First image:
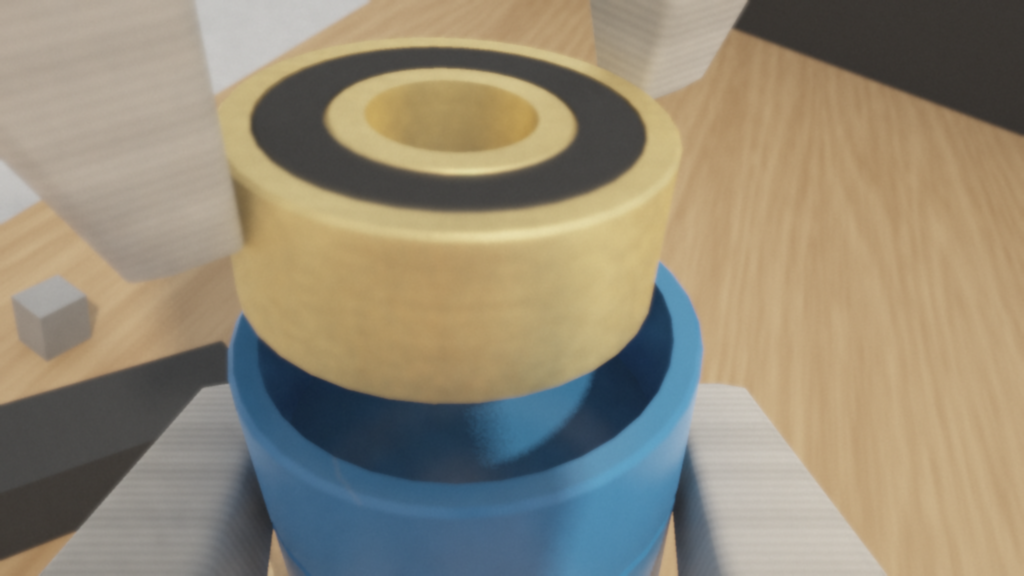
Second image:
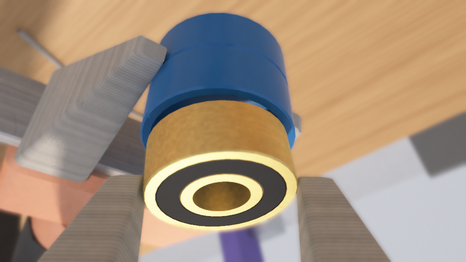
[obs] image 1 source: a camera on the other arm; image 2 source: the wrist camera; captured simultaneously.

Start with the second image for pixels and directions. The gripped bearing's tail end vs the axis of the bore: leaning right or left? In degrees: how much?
5° right

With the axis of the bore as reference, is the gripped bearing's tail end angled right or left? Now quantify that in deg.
5° right

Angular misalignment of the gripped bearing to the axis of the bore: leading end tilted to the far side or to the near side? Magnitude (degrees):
0°
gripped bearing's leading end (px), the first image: (449, 260)
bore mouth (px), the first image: (467, 317)
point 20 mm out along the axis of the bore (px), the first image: (454, 28)
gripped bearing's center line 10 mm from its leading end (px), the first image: (452, 122)
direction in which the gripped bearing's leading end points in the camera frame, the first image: [-0.07, 0.81, 0.59]
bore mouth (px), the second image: (218, 142)
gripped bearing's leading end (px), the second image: (218, 149)
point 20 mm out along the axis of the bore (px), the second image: (216, 235)
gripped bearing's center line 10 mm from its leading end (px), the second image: (221, 194)
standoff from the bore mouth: 3.5 mm
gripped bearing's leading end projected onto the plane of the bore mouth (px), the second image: (218, 136)
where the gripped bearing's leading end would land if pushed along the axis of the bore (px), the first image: (451, 299)

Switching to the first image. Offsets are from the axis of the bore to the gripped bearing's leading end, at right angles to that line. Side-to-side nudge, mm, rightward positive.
1.0 mm

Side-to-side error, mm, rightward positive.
-1.0 mm
